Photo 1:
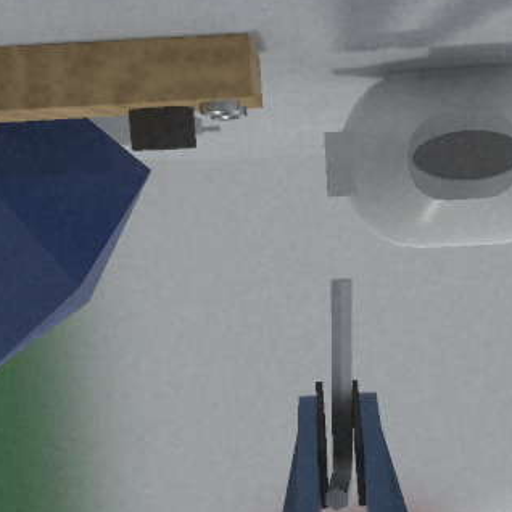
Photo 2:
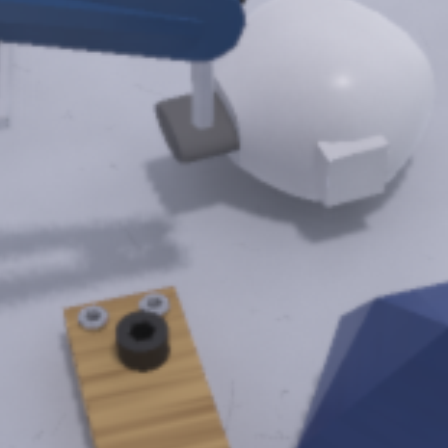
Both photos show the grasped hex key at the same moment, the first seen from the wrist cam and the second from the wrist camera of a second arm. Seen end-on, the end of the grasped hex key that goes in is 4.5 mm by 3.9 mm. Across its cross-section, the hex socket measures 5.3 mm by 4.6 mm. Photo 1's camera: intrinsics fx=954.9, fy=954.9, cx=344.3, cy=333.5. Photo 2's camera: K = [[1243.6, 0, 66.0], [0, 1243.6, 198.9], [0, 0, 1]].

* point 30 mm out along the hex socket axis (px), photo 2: (131, 219)
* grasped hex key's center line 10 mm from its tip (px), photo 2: (202, 84)
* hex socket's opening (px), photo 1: (164, 149)
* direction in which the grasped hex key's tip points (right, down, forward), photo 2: [0.09, 0.70, 0.71]
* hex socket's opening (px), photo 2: (141, 330)
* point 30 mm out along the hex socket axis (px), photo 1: (179, 329)
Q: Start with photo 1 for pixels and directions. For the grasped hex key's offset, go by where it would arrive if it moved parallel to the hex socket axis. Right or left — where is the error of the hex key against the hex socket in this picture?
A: Right
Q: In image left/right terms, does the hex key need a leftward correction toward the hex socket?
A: Yes
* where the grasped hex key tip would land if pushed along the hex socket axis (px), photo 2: (206, 215)
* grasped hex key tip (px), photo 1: (341, 279)
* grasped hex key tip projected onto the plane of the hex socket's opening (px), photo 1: (334, 143)
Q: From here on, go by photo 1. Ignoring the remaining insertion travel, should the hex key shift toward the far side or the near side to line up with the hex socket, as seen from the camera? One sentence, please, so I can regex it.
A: It should shift toward the near side.
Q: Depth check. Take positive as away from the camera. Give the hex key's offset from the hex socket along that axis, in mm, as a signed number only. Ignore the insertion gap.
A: +18.4
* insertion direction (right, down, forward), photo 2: [0.10, 0.73, 0.67]
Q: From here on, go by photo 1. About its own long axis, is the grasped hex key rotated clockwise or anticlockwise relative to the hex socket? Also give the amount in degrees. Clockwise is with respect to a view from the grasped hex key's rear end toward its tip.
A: Hard to tell from this view: somewhere between 19 degrees clockwise and 11 degrees anticlockwise. A closer look or another angle would help.
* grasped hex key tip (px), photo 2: (203, 122)
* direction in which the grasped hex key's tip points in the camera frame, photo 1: [0.00, -0.99, -0.16]
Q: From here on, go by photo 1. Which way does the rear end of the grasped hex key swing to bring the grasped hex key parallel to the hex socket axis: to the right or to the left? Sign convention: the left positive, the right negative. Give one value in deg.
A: -3
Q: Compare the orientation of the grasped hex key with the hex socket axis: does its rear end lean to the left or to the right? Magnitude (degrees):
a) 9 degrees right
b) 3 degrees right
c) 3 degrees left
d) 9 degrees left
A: c
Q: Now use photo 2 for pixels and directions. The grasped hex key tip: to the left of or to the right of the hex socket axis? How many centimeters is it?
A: 1.44 cm right
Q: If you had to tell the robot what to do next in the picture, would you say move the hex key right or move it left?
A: I'd say move it left.
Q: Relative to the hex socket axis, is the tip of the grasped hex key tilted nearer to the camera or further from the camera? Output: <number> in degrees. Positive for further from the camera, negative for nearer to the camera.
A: 3
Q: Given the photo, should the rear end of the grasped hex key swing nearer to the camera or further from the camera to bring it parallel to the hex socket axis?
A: further
